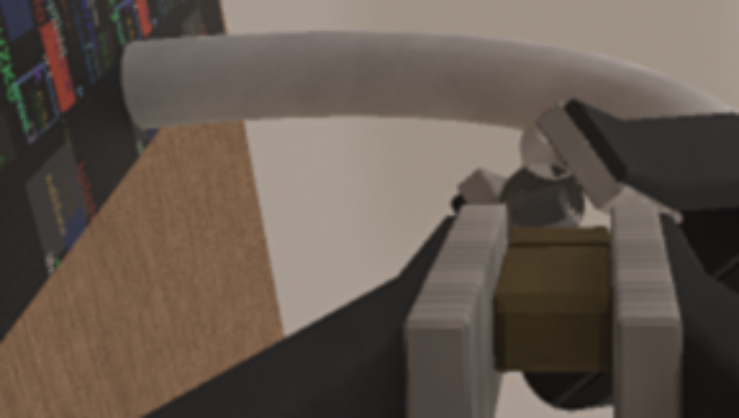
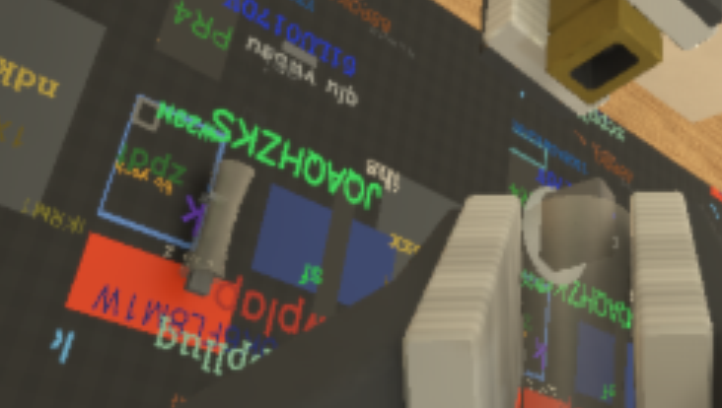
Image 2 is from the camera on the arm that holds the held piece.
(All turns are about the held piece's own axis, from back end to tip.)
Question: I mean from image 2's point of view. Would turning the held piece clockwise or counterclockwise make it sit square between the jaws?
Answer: Clockwise
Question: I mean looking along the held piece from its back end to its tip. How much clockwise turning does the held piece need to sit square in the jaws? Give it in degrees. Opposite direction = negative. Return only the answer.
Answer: 23
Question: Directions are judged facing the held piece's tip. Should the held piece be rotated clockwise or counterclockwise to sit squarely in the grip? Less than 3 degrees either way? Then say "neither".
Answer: Counterclockwise
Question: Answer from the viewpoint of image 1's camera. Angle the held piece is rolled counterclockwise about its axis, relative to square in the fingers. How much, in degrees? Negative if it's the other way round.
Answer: -23
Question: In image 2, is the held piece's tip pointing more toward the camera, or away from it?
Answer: Away
